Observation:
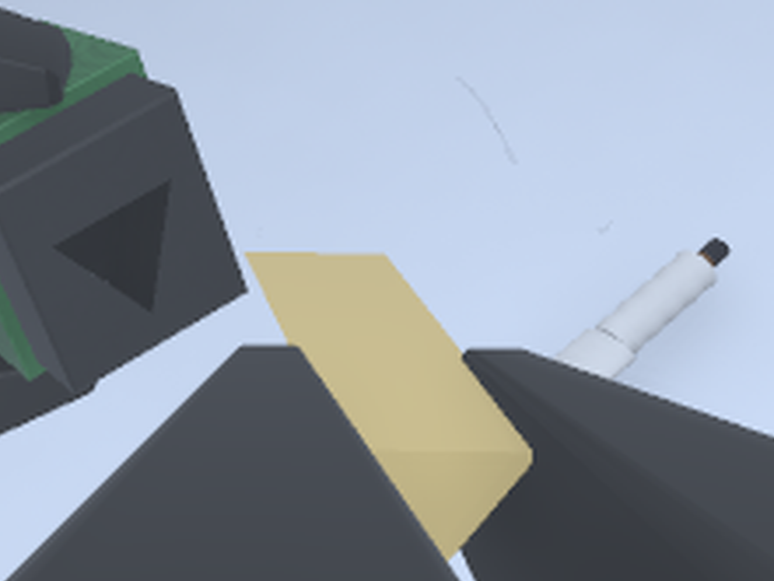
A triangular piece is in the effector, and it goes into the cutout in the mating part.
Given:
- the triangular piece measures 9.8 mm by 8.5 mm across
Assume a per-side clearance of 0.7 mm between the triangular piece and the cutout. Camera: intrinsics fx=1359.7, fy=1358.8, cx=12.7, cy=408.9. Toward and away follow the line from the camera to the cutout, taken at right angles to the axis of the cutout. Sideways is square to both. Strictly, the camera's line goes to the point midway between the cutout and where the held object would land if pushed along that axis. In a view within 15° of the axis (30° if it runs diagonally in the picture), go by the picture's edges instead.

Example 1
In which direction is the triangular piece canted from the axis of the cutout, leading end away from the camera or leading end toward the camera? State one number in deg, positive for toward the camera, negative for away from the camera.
-18
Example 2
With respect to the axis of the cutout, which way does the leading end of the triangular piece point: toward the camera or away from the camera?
Away
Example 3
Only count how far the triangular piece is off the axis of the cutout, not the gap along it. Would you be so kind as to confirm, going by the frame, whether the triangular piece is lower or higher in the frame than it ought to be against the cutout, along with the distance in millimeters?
Higher, 4.0 mm
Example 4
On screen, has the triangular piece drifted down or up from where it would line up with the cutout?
Up
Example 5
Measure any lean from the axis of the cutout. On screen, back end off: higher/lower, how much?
Lower, 12°
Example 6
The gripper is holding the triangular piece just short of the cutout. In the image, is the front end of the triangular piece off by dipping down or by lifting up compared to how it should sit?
up
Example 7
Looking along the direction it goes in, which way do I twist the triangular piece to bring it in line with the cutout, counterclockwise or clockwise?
Twist it 25° counterclockwise.
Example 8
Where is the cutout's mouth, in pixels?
(125, 247)
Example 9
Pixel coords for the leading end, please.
(310, 291)
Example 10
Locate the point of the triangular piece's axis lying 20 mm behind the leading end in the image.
(377, 409)
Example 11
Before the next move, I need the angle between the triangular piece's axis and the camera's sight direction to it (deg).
23
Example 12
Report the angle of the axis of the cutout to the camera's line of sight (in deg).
30
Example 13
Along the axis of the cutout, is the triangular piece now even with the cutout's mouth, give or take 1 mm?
No
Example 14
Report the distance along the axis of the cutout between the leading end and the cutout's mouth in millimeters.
25.2 mm
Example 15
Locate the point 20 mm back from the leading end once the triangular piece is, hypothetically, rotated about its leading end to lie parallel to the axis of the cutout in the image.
(499, 390)
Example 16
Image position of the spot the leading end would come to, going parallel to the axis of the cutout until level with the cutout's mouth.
(150, 207)
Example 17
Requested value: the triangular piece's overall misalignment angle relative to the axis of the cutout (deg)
21
